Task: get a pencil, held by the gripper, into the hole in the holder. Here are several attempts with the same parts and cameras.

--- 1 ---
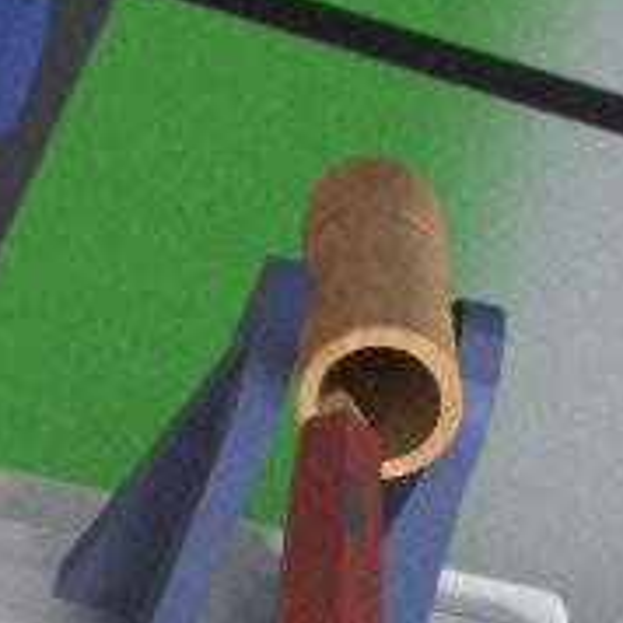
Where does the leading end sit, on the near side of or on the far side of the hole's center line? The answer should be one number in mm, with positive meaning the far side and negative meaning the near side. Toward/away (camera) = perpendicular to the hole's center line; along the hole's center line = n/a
-3

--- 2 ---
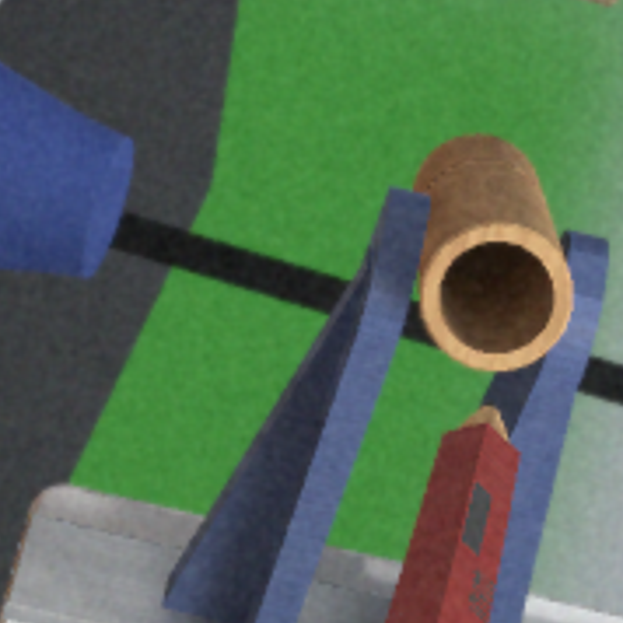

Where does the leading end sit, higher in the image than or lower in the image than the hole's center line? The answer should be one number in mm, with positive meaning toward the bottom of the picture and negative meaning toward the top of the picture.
4

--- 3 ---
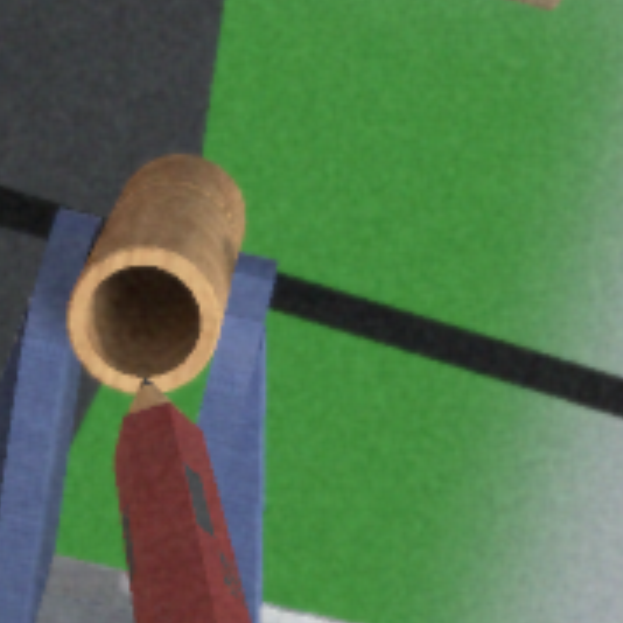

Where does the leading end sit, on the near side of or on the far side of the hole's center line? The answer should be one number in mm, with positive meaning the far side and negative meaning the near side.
-2

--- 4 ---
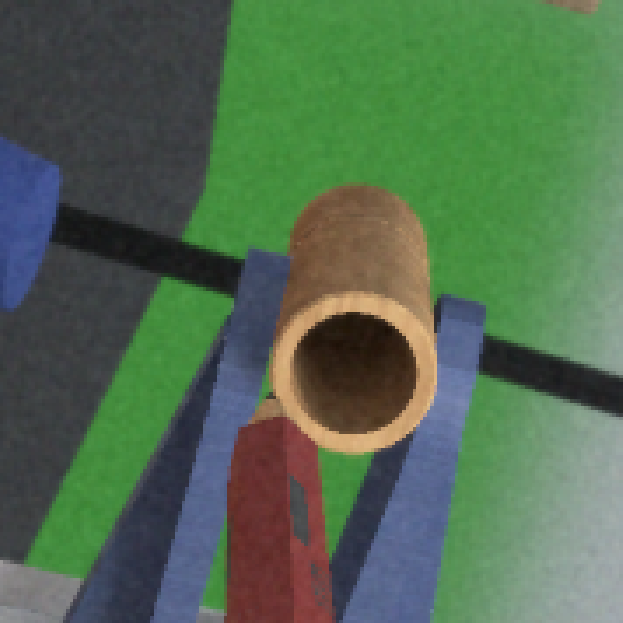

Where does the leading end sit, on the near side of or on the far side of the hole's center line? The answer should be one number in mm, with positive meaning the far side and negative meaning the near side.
2

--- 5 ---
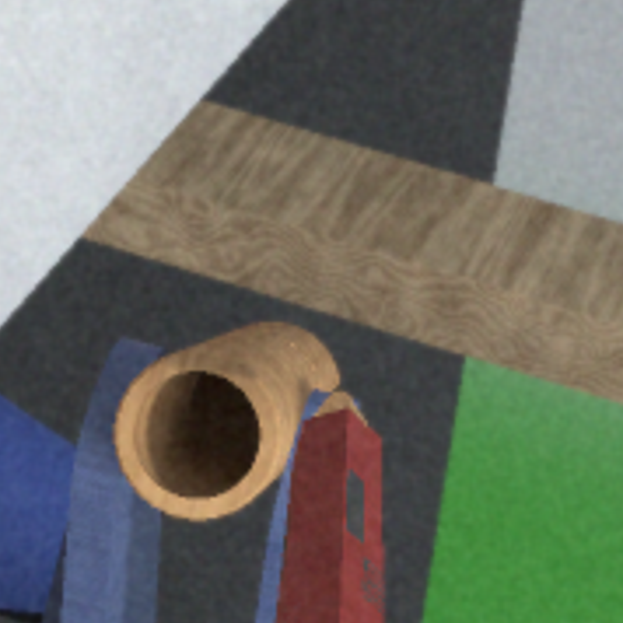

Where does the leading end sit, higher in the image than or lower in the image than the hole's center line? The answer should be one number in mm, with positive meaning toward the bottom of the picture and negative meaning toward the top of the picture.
-5

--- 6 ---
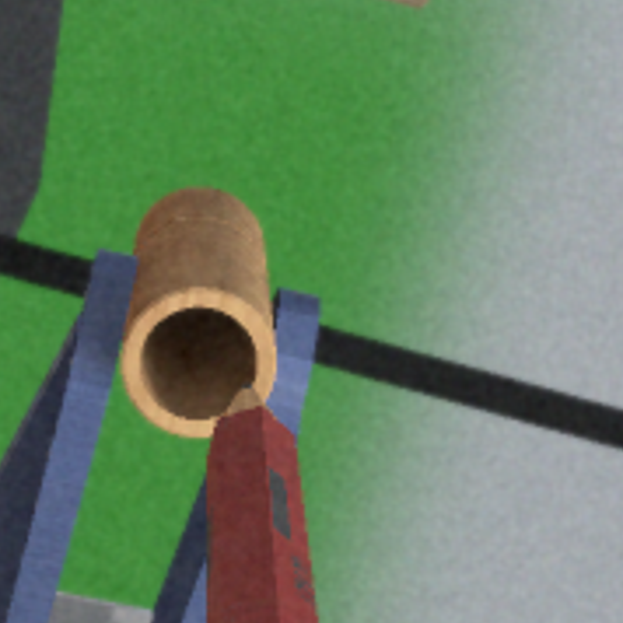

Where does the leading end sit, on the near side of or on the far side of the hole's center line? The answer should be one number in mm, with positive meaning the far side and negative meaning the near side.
-4

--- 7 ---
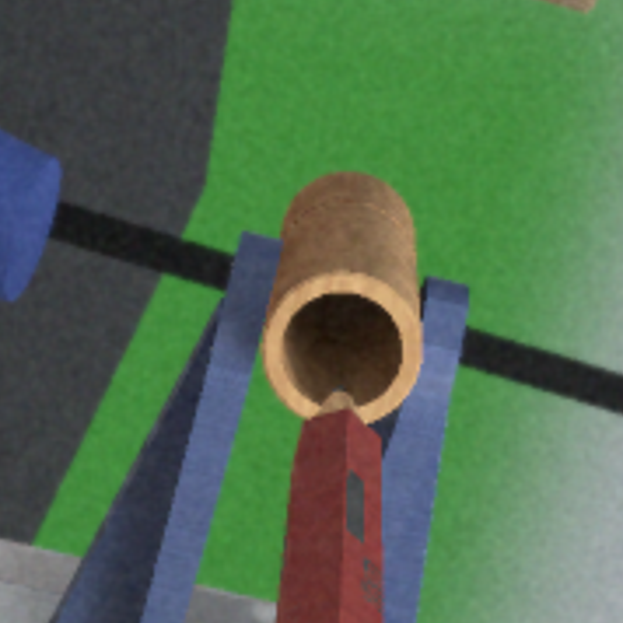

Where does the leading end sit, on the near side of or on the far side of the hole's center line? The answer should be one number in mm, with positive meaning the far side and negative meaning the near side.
0

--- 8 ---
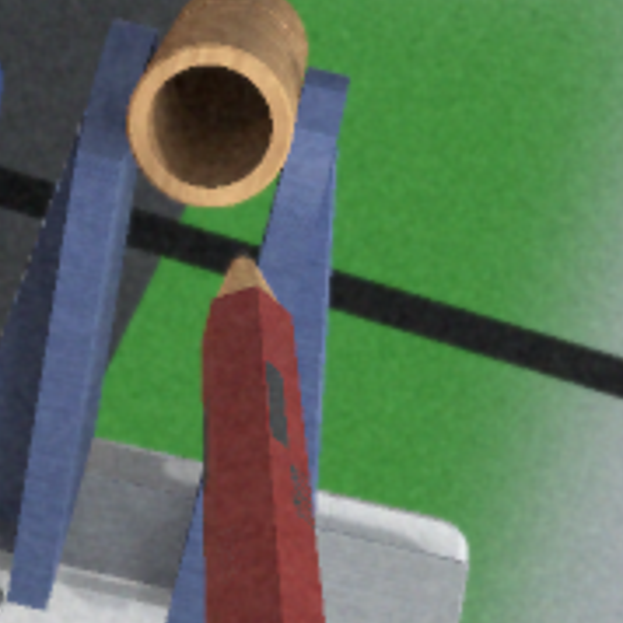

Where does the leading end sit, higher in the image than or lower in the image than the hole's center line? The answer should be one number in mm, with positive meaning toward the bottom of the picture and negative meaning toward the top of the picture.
10
